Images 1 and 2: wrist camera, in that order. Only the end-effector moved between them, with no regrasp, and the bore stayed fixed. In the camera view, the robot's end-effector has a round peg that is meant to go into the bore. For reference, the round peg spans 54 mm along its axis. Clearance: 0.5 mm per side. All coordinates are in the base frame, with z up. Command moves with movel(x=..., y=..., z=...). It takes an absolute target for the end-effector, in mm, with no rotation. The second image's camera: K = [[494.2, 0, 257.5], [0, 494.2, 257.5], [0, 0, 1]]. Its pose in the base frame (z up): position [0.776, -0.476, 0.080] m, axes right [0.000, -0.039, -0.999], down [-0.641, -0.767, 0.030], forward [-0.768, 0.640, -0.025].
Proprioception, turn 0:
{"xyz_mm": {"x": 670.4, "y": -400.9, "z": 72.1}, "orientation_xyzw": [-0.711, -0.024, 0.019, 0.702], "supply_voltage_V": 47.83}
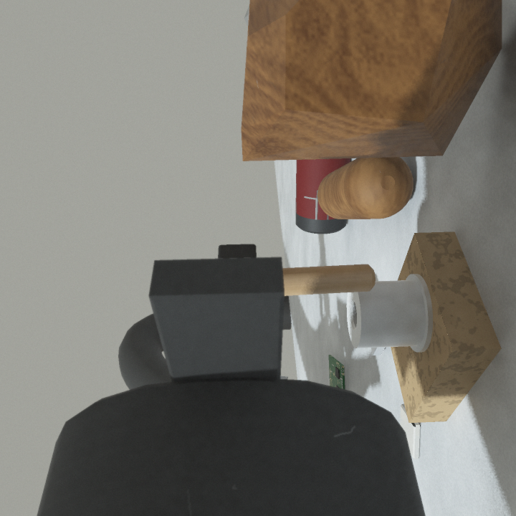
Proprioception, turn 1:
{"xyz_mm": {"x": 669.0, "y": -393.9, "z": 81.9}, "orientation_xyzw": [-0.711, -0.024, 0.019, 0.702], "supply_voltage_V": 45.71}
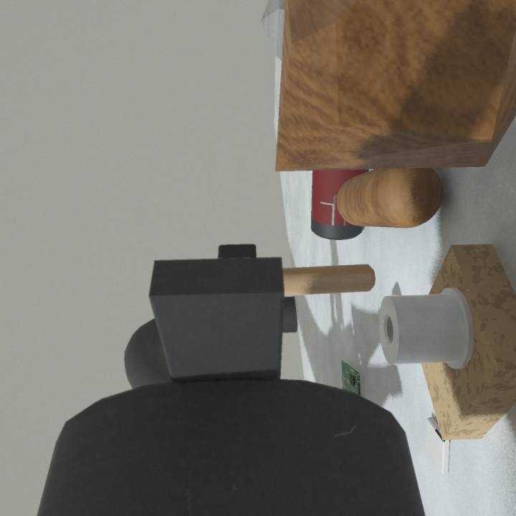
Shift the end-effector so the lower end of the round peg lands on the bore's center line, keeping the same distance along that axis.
movel(x=641.1, y=-393.8, z=81.9)
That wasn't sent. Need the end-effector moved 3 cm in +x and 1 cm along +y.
movel(x=699.0, y=-383.9, z=81.9)
